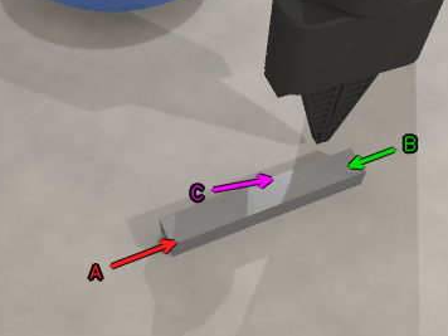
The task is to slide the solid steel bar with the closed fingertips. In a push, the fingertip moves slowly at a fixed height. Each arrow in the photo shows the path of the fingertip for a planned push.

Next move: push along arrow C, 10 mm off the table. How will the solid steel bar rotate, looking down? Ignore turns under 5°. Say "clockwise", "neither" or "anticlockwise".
neither
